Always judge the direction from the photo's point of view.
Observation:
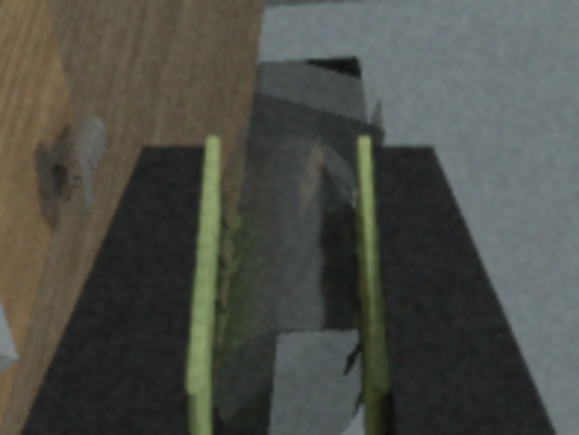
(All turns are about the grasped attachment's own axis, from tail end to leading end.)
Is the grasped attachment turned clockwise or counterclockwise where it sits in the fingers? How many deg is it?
Clockwise, 18°
